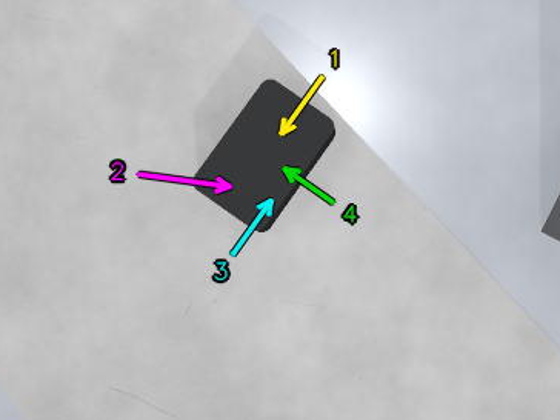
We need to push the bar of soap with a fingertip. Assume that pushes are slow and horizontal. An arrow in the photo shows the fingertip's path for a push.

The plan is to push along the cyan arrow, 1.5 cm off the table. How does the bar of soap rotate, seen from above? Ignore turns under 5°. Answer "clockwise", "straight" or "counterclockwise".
counterclockwise
